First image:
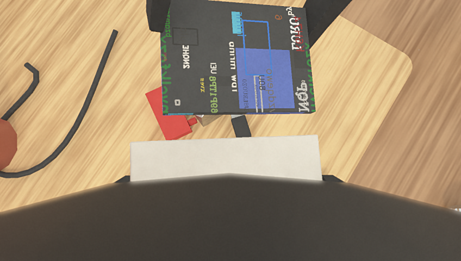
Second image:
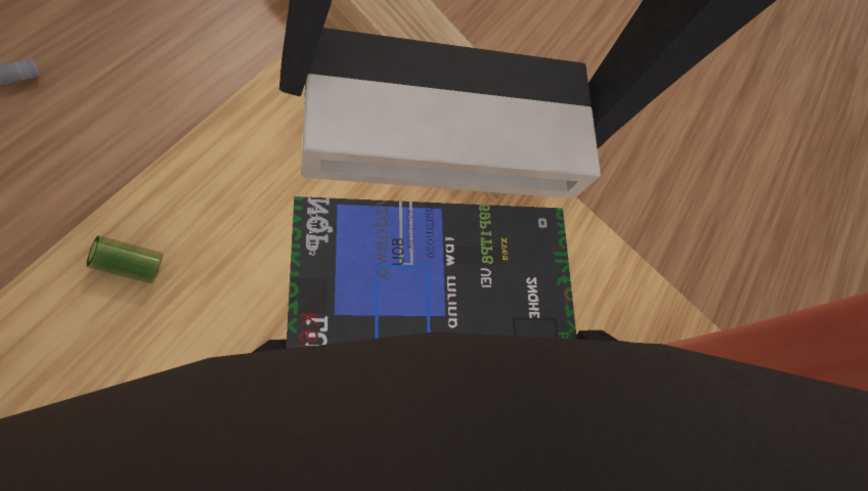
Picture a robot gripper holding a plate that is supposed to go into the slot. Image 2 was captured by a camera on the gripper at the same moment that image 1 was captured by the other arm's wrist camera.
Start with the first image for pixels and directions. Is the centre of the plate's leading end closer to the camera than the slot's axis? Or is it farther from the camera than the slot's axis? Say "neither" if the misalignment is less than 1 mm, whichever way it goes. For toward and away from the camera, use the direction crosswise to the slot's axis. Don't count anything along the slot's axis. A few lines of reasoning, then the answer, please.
The first image: leading end at [242, 113], slot at [226, 140]
The second image: leading end at [432, 205], slot at [453, 176]
Let g be the gap along the axis, d the offset away from the first image's camera, and s the offset to the right in the first image
s ≈ 7.0 mm
In the first image it looks 9.8 mm out along the axis: 0.99 g - 0.11 d = 9.8
In the second image it looks 6.2 mm out along the axis: 0.9 g + 0.38 d - 0.2 s = 6.2
Solving: g = 9.6 mm, d = -2.7 mm
Answer: Closer

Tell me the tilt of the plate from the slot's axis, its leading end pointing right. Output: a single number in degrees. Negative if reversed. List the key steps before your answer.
Leading end at [242, 113]
30 mm back along its center line: [237, 39]
If it were straight, that would be at [237, 39]
The difference has a component of 0.0 px right
At about 2.52 px/mm, that's 0.0 / 2.52 = 0.0 mm
Its tail end leans asin(0.0 / 30) = 0° that way
Answer: 0

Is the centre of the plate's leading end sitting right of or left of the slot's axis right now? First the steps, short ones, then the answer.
Leading end at [242, 113], slot at [226, 140]
Gap along the axis ≈ 9.6 mm
Pushed straight in, it lands at [244, 138]
Its miss has a component of 18.3 px right
Scale that way ≈ 2.61 px/mm
Offset = 18.3 / 2.61 = 7.0 mm
Answer: Right

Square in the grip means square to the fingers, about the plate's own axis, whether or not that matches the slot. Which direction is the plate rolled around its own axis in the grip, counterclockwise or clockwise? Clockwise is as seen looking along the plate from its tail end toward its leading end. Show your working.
Across its leading end, its midline runs from [162, 114] to [313, 112]
Square in the fingers, that would run from [164, 111] to [305, 115]
So it's rolled about 11° clockwise
Answer: Clockwise

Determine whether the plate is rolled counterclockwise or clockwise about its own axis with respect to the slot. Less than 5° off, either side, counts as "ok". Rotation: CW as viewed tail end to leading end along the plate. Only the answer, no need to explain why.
ok

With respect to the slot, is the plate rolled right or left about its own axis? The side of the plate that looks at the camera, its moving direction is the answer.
Right
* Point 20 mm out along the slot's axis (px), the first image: [223, 90]
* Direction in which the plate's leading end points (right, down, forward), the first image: [0.06, 0.99, -0.14]
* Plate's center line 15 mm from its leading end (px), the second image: [434, 270]
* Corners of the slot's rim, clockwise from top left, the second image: [321, 159], [578, 181], [567, 191], [319, 172]
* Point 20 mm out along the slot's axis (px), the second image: [456, 257]
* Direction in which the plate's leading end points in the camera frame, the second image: [-0.03, -0.94, 0.33]
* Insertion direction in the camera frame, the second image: [-0.03, -0.94, 0.33]
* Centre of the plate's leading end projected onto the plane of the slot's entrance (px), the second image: [431, 167]

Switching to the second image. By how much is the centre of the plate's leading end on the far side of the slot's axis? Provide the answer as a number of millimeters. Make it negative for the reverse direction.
-5.5

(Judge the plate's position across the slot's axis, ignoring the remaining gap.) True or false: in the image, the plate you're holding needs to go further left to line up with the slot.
False

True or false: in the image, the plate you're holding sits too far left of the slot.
True
